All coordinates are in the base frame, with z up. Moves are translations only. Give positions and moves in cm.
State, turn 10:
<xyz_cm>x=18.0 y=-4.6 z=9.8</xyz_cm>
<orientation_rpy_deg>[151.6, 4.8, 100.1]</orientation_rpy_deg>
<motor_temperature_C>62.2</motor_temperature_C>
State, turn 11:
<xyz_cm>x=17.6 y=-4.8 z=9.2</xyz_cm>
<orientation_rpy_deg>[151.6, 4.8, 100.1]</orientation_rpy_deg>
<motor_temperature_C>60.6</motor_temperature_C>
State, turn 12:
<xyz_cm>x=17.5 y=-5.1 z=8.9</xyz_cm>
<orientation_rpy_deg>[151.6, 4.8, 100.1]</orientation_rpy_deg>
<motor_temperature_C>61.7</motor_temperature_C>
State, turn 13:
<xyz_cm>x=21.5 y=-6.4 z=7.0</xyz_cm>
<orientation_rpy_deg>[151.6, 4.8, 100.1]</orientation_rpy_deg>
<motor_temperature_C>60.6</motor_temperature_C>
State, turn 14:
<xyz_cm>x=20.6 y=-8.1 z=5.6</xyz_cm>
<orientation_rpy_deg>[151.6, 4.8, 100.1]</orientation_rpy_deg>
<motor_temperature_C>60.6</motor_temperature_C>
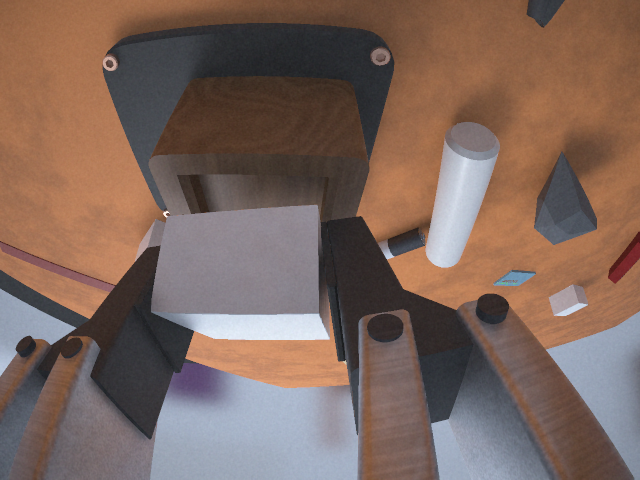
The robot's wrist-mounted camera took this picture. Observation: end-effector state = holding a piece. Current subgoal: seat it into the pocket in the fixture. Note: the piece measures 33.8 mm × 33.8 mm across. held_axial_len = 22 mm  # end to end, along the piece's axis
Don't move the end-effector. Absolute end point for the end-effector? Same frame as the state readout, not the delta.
x=20.6 y=-8.1 z=5.6
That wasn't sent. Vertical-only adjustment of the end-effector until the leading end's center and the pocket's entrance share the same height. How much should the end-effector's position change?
x=0.0 y=0.0 z=-0.9
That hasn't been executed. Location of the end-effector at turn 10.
x=18.0 y=-4.6 z=9.8
